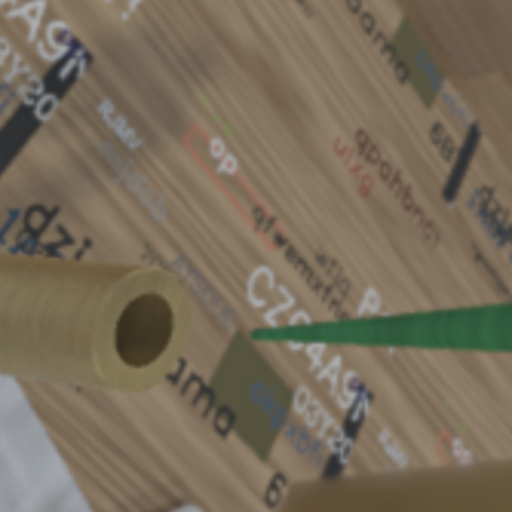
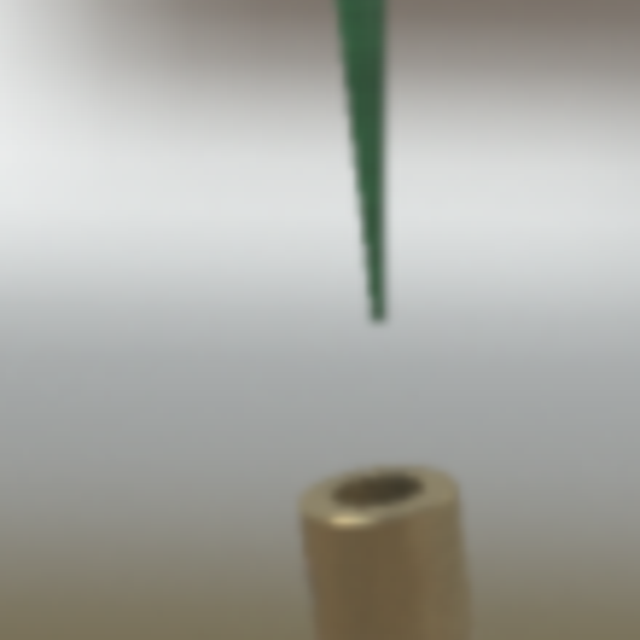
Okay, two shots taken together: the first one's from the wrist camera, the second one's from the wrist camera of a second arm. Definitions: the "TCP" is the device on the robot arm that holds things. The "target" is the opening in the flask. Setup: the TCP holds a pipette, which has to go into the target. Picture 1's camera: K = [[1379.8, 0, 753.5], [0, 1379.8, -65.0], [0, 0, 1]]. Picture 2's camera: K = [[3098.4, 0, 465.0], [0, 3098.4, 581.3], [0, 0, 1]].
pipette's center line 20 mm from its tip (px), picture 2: (367, 125)
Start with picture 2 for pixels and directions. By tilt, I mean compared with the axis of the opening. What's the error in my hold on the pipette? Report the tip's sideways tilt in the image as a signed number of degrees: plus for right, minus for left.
-4°
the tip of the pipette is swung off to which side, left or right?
left
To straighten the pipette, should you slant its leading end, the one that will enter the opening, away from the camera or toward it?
away
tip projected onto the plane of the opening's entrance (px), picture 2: (398, 488)
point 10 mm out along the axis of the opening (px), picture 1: (197, 336)
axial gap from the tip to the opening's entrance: 18.0 mm
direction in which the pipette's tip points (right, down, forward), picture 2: [0.05, 0.96, 0.27]
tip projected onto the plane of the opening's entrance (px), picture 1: (156, 323)
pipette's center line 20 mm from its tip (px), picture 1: (374, 331)
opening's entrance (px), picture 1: (144, 329)
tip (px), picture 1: (253, 334)
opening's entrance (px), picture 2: (377, 491)
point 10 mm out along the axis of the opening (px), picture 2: (366, 399)
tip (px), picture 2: (378, 322)
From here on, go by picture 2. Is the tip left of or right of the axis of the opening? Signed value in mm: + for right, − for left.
2.1
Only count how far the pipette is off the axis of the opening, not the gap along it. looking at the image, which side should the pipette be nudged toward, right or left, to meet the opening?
left
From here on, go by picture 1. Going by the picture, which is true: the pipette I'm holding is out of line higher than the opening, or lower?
higher
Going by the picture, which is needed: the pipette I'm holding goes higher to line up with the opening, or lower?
lower
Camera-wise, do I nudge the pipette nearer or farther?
nearer
